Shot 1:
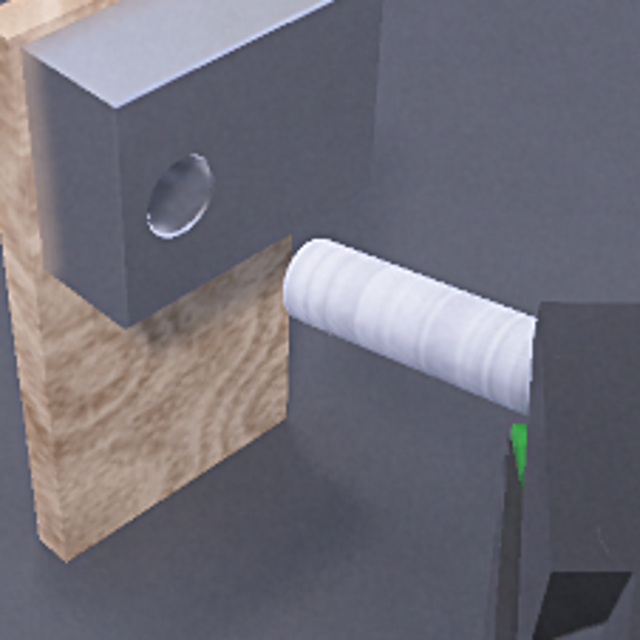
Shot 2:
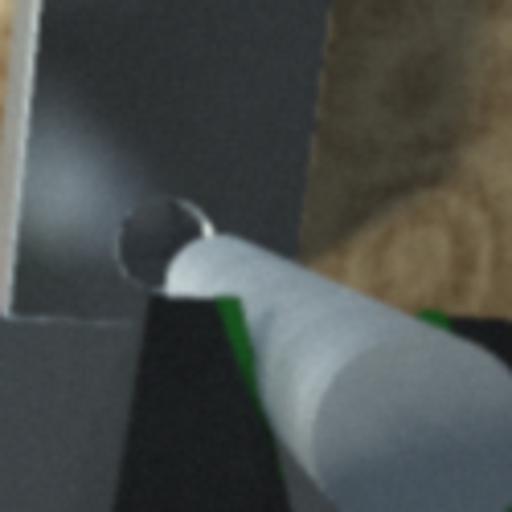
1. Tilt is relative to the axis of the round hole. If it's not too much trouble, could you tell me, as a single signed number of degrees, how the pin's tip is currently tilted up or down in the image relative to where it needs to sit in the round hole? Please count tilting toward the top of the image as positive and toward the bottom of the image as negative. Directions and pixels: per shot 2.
-5.3°

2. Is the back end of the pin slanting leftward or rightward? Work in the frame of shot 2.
It slants leftward.
